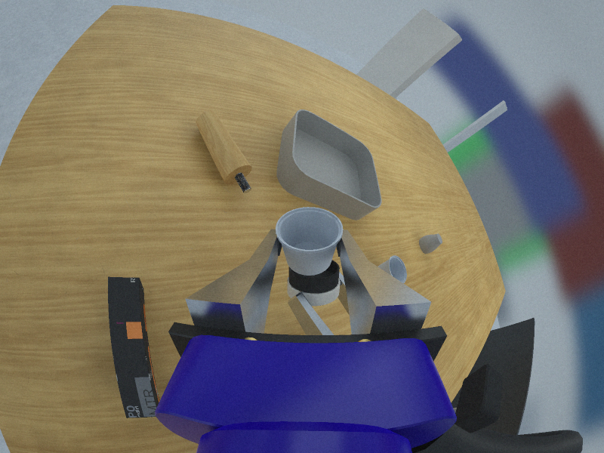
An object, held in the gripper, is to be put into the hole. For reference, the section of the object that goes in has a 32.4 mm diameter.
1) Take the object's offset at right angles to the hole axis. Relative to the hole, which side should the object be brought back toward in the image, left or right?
Right
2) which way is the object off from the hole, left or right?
left
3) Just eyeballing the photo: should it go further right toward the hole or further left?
It should go further right.
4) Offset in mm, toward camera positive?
18.0 mm
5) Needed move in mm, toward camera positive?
-18.0 mm
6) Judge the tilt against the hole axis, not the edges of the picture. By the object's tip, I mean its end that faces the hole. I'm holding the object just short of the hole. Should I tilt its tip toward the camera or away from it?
Toward the camera.
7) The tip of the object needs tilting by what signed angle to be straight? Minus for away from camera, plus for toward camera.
+23°
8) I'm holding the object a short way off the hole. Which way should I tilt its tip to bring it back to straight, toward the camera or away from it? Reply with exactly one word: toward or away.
toward
